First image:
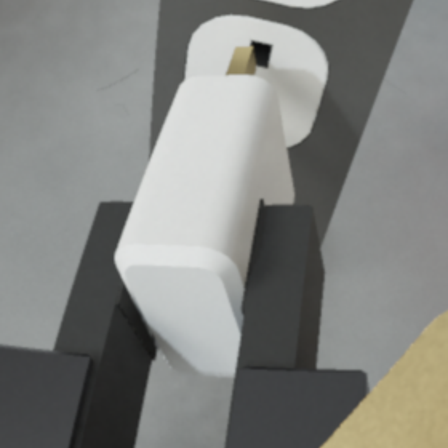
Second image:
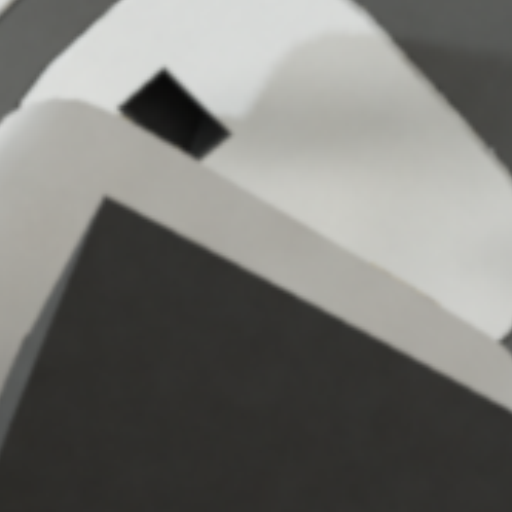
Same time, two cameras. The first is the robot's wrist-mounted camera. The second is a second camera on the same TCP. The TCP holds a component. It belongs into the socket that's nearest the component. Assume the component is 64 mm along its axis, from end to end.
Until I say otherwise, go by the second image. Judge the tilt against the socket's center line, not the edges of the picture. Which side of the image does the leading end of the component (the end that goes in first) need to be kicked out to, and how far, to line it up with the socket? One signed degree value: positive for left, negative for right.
4.6°

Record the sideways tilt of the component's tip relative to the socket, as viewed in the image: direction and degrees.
Right, 4.6°

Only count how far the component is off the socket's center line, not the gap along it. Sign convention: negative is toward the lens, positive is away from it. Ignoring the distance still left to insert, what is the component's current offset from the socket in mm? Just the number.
-1

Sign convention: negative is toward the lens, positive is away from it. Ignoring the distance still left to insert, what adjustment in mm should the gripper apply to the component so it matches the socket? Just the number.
1

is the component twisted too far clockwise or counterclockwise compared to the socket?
counterclockwise
